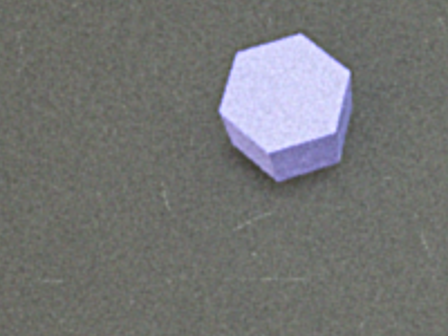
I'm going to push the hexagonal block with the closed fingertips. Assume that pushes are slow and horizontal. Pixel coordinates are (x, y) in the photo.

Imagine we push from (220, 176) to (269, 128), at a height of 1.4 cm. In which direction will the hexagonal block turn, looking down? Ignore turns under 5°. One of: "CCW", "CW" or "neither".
neither
